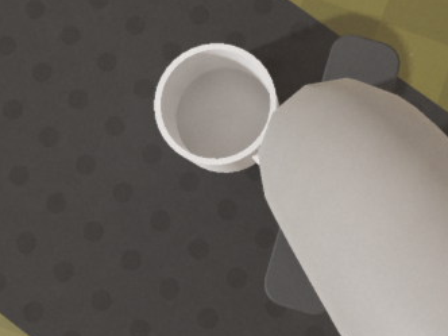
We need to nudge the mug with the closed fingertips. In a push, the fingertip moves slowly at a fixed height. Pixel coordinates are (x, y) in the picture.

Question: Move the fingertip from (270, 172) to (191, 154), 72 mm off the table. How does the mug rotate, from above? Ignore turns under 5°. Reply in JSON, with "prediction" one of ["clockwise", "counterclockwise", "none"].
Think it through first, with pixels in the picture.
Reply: In the picture, it goes mostly left.
The center of mass is at (228, 118). Projected to the push's height, it's at (223, 111).
The push's line passes below the center of mass.
Pushing left, below the center of mass, turns it clockwise.
Answer: {"prediction": "clockwise"}
